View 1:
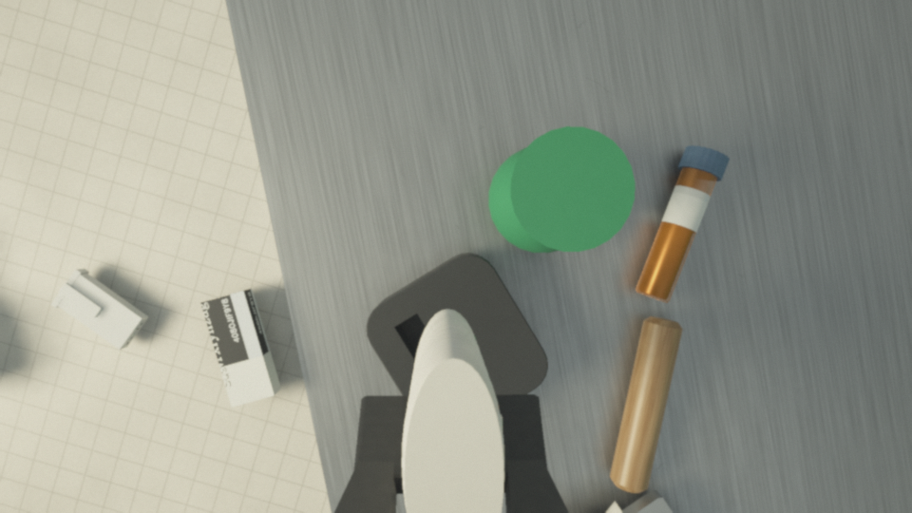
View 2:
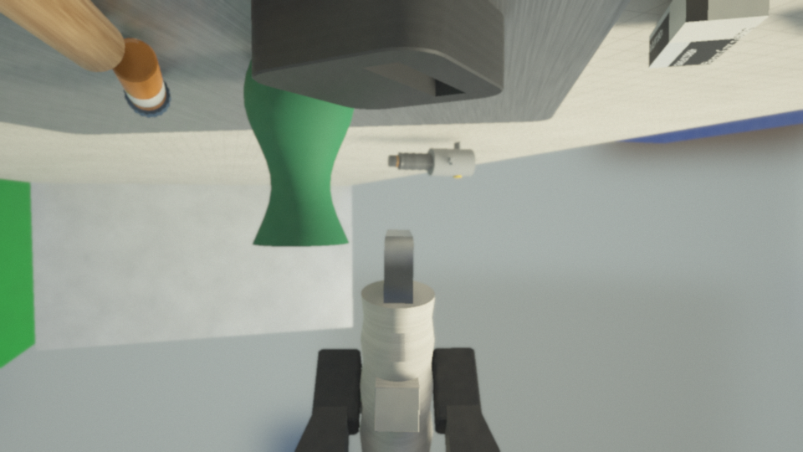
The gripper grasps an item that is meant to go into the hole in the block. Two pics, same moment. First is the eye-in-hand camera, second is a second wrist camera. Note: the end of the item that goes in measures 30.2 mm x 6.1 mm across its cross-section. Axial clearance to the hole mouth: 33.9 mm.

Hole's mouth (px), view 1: (432, 363)
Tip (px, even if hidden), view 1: (447, 379)
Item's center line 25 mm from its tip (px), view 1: (449, 408)
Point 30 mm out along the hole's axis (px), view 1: (429, 388)
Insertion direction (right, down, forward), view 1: [-0.01, -0.05, 1.00]
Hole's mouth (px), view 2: (419, 81)
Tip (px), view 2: (398, 232)
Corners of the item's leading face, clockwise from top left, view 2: (387, 229), (409, 229), (413, 236), (385, 236)
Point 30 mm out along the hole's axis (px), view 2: (419, 215)
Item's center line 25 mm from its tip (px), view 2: (397, 338)
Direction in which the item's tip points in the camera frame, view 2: [0.01, -1.00, -0.04]
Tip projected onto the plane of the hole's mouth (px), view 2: (398, 85)
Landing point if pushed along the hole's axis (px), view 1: (447, 353)

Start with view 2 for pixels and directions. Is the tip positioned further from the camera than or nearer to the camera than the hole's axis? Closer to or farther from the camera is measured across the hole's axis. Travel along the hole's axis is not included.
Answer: Further

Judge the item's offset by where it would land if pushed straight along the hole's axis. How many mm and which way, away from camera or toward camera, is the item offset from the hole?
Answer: 3 mm away from the camera.

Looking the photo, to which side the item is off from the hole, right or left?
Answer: Left

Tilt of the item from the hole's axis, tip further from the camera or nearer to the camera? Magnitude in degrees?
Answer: 0°

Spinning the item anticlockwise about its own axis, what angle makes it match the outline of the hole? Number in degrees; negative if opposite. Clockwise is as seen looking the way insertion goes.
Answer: 31

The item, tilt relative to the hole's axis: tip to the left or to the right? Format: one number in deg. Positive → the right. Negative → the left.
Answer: 1

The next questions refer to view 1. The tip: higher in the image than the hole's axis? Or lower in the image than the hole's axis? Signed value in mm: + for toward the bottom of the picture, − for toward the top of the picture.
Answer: -3

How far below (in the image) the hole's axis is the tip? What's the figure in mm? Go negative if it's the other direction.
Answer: -3

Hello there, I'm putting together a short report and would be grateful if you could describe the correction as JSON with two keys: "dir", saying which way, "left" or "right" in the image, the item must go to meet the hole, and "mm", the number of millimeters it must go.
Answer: {"dir": "left", "mm": 5}
